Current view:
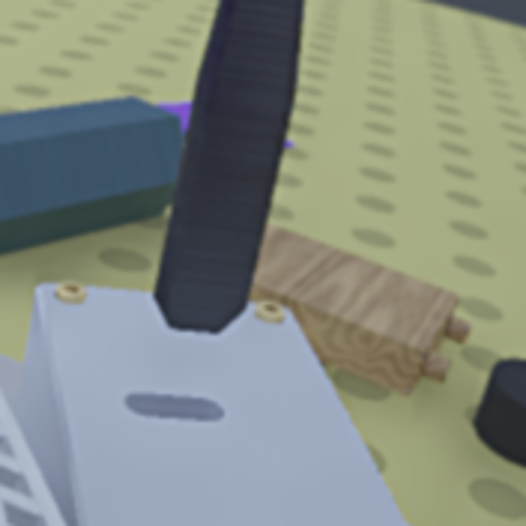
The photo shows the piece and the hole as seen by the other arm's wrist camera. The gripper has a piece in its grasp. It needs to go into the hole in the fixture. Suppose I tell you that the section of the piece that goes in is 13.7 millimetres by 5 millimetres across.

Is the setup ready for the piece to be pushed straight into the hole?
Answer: Yes. It's lined up and straight, so guide it straight in.
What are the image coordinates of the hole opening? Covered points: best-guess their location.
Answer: (174, 406)
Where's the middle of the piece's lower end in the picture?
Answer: (193, 327)
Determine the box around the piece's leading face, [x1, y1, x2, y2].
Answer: [166, 320, 221, 334]
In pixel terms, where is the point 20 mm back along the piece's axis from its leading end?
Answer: (223, 195)
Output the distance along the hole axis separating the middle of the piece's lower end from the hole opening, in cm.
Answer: 1.31
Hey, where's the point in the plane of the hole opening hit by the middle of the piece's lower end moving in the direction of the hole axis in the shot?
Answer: (174, 406)
